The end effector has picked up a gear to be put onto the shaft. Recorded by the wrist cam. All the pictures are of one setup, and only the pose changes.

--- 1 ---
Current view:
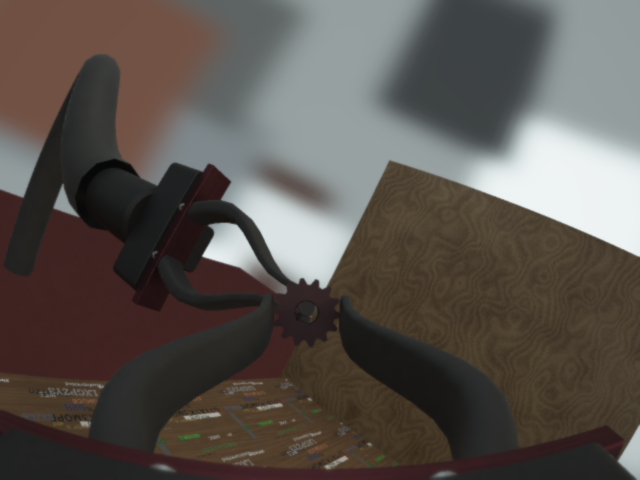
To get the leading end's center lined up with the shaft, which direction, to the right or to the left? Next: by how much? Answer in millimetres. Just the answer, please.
0.2 mm right
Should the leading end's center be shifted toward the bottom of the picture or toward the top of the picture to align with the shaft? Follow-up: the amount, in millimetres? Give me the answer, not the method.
2.2 mm up
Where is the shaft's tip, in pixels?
x=307, y=306

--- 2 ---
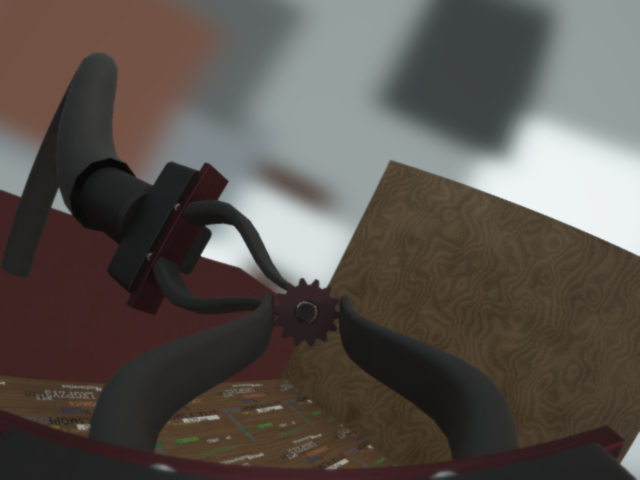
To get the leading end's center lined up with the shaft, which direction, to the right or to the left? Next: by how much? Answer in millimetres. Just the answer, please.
0.0 mm
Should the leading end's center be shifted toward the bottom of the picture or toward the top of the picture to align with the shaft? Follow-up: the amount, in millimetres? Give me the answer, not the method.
0.0 mm
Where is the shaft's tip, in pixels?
x=306, y=312

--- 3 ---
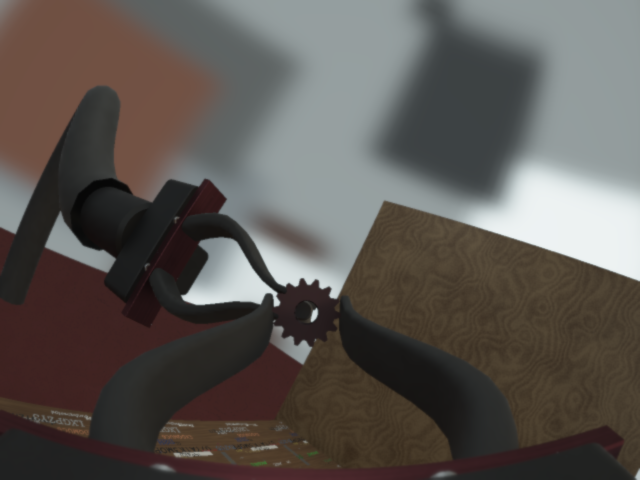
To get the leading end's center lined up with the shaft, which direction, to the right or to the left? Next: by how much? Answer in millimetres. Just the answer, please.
1.7 mm left
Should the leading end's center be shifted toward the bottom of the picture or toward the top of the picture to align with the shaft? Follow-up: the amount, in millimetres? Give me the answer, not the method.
1.3 mm up
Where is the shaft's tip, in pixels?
x=302, y=310

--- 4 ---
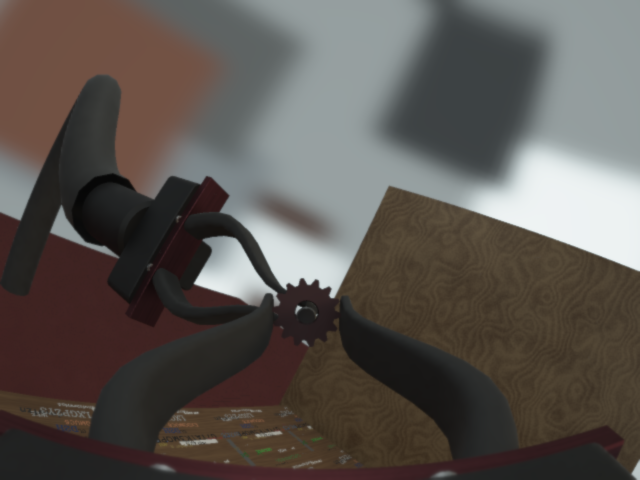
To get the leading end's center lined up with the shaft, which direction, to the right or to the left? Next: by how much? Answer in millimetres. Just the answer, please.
0.1 mm left
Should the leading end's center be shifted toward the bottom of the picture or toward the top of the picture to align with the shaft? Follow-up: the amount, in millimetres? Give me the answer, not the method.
1.8 mm down
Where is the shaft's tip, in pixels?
x=306, y=316

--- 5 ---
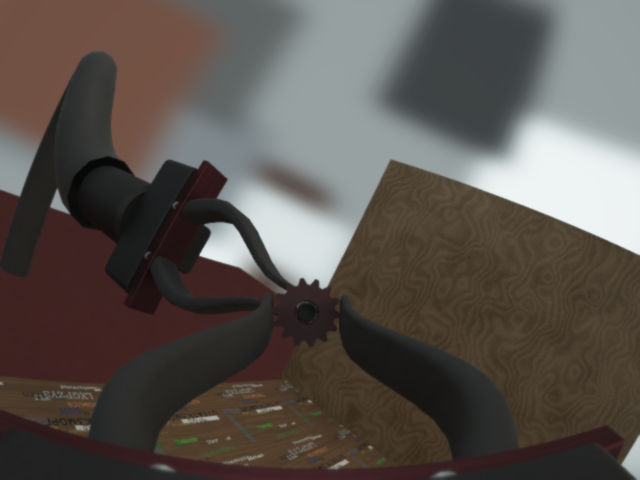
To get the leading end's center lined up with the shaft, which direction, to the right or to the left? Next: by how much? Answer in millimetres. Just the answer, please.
0.1 mm right
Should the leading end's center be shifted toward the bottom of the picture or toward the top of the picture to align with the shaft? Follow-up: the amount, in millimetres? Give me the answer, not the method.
0.1 mm up
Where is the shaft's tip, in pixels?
x=306, y=312

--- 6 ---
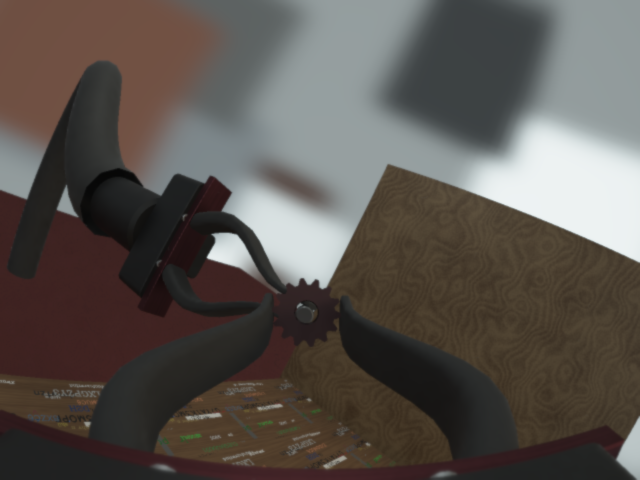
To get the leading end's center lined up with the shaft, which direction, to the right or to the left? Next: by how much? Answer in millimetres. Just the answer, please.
1.1 mm left
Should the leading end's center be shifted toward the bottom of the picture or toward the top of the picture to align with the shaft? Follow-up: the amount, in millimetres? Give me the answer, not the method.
1.8 mm down
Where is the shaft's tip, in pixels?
x=304, y=315

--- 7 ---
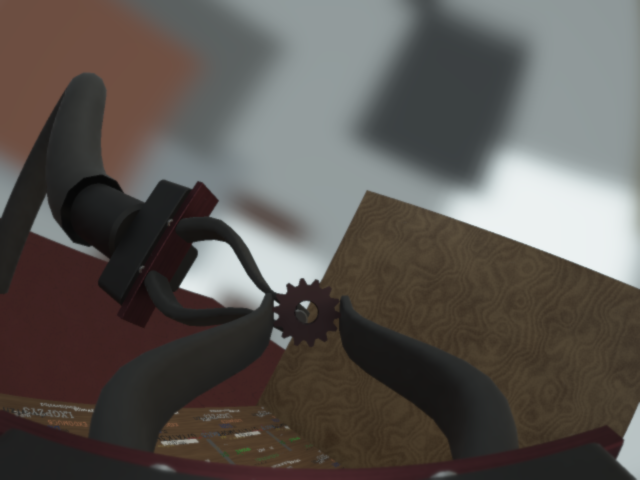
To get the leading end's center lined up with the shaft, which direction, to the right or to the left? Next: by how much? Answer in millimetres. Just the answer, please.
2.8 mm left
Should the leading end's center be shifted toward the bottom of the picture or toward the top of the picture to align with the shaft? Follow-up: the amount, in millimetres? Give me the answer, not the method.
2.2 mm down
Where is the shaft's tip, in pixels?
x=298, y=319

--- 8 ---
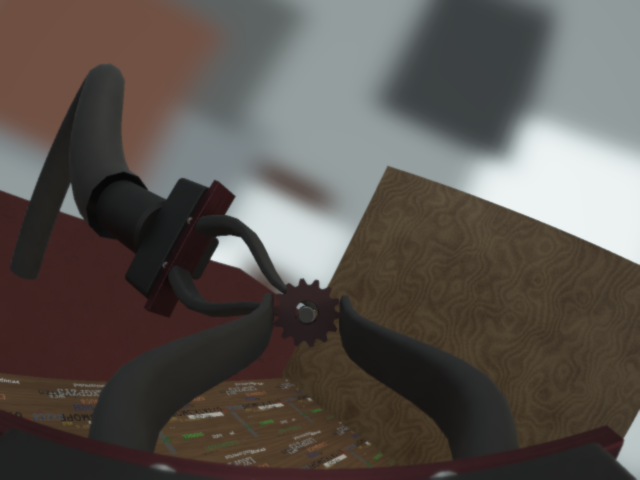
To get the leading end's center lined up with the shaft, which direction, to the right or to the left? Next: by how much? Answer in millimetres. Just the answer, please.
0.2 mm left
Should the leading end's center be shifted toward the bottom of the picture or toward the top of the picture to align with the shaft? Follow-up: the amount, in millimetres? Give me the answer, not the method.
1.9 mm down
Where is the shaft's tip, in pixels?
x=306, y=315
